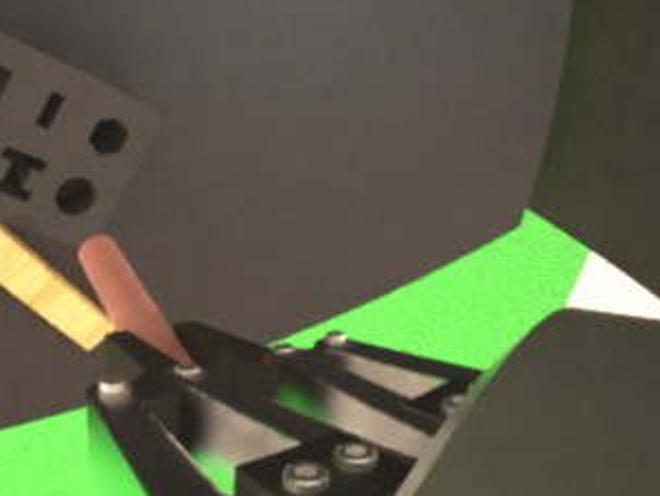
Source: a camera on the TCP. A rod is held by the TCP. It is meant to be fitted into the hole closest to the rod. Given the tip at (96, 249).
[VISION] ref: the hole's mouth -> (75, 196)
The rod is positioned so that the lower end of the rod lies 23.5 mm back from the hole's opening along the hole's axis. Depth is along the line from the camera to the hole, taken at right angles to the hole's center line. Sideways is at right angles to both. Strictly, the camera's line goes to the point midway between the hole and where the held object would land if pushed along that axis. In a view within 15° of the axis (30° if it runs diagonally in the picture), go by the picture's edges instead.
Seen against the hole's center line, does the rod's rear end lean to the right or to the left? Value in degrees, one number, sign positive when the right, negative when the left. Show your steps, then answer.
Tip at (96, 249)
30 mm back along its center line: (128, 304)
If it were straight, that would be at (128, 304)
The difference has a component of 0.0 px to the left
At about 3.47 px/mm, that's 0.0 / 3.47 = 0.0 mm
Its rear end leans asin(0.0 / 30) = 0° that way
Final answer: 0
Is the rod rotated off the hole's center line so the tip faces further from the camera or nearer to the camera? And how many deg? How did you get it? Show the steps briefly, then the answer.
Tip at (96, 249)
30 mm back along its center line: (128, 304)
If it were straight, that would be at (128, 304)
The difference has a component of 0.0 px nearer to the camera
At about 2.46 px/mm, that's 0.0 / 2.46 = 0.0 mm
Its rear end leans asin(0.0 / 30) = 0° that way
Final answer: 0°
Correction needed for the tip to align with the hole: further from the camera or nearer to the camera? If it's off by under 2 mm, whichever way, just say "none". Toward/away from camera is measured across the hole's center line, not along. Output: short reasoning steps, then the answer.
Tip at (96, 249), hole at (75, 196)
Gap along the axis ≈ 23.5 mm
Pushed straight in, it lands at (76, 215)
Its miss has a component of 16.4 px further from the camera
Scale that way ≈ 2.31 px/mm
Offset = 16.4 / 2.31 = 7.1 mm
Final answer: nearer
